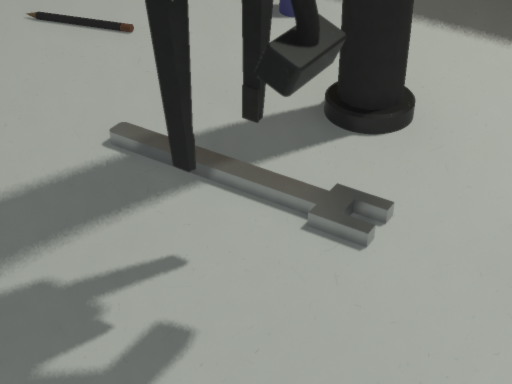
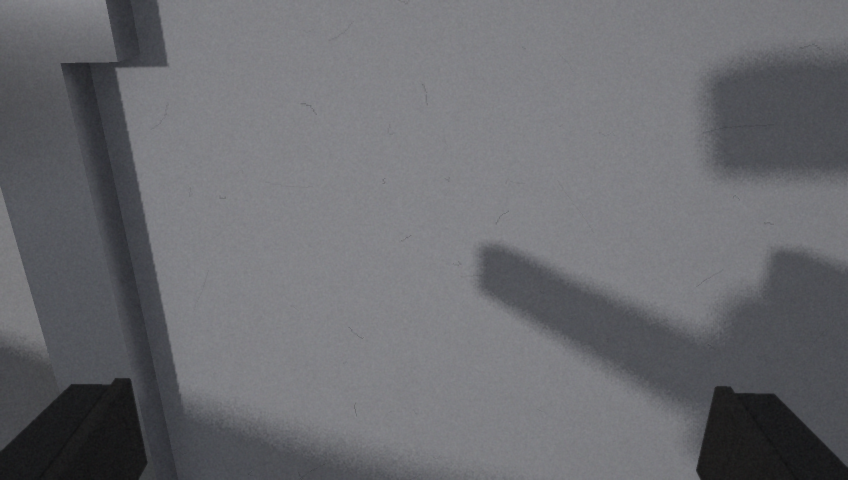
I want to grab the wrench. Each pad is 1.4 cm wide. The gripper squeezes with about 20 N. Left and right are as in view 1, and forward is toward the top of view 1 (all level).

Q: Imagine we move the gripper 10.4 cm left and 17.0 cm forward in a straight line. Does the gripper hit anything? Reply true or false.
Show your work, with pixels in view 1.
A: Path of the gripper's tip: (220, 142) to (108, 41)
Height above the table: 10.5 cm to 10.5 cm
Nothing is in the way.
Answer: false
